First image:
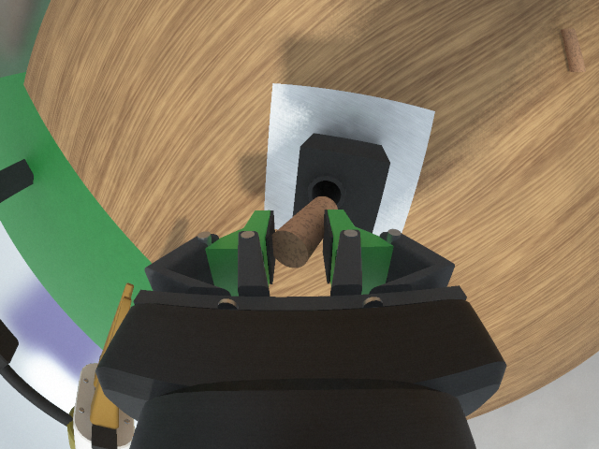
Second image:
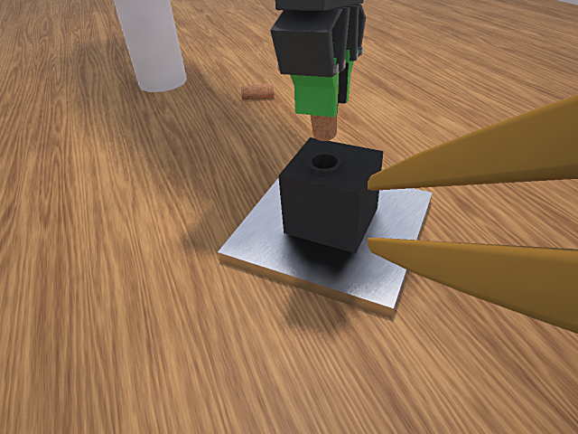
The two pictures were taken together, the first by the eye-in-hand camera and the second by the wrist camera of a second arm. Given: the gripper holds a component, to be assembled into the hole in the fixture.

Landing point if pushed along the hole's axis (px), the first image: (328, 194)
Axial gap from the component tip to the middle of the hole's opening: 0.020 m
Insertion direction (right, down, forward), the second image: [0.05, 0.76, 0.65]
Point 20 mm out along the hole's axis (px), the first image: (321, 209)
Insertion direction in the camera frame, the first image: [0.20, -0.48, 0.86]
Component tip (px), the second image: (324, 132)
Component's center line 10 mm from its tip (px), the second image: (324, 119)
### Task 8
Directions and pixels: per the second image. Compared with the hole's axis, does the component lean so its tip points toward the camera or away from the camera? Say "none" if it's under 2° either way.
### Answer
Away
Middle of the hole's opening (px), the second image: (324, 161)
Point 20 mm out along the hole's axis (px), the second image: (324, 133)
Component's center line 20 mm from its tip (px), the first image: (307, 228)
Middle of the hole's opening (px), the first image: (326, 194)
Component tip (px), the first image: (324, 209)
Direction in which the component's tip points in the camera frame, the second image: [0.11, 0.57, 0.81]
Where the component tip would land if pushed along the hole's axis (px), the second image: (325, 160)
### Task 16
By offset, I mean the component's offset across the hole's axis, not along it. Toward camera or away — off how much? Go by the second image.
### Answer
1 mm away from the camera.
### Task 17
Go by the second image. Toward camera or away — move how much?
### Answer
1 mm toward the camera.
